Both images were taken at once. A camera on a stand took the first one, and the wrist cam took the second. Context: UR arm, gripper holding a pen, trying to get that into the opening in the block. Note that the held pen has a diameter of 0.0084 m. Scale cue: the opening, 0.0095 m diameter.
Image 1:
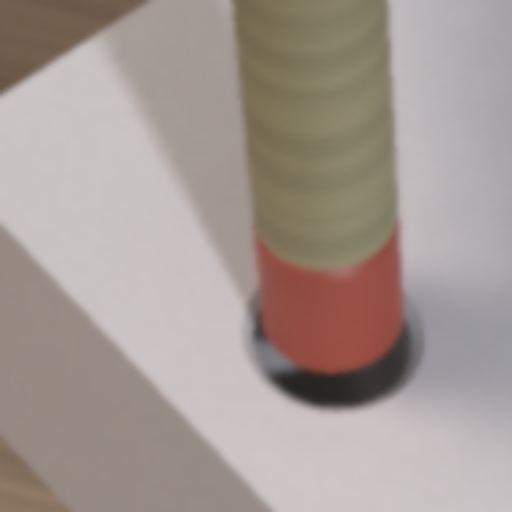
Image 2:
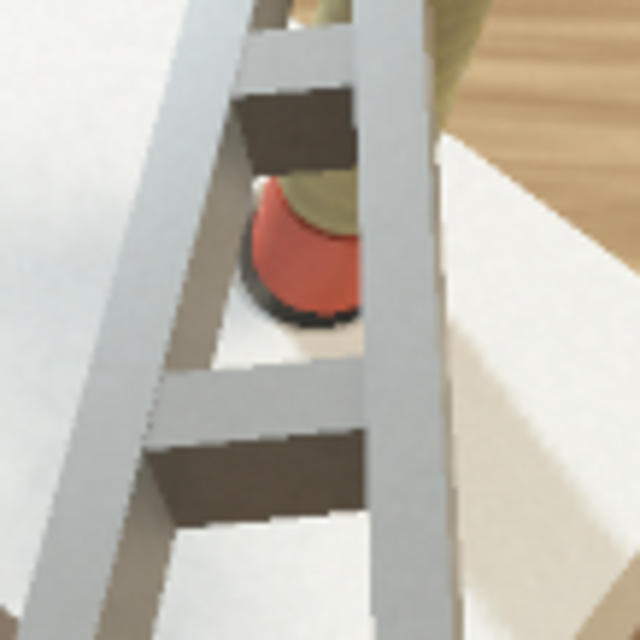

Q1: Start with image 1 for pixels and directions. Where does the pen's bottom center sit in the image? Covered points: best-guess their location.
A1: (333, 321)

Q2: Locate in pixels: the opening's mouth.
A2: (333, 334)

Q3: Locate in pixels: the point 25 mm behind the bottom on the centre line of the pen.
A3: (314, 70)

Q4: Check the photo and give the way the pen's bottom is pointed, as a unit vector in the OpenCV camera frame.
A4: [0.13, 0.59, 0.80]

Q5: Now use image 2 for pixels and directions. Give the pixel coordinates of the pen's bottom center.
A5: (320, 252)

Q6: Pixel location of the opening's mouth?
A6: (318, 248)

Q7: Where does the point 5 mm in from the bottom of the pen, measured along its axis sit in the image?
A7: (332, 215)

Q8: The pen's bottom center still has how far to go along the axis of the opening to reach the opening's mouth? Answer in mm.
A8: 0.6 mm

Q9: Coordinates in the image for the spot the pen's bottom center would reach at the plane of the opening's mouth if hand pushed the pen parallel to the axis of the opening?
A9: (320, 256)

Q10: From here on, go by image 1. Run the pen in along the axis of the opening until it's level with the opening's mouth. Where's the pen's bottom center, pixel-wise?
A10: (332, 327)

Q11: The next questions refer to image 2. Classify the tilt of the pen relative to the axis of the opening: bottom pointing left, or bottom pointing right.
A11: Left

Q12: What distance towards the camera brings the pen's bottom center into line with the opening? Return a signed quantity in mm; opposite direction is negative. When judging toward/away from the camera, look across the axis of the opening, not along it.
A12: -0.5

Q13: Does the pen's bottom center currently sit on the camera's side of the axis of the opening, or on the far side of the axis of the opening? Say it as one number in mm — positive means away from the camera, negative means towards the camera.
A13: -0.5

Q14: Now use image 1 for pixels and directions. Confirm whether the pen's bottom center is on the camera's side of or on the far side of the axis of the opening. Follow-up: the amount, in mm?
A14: Far side, 0.5 mm
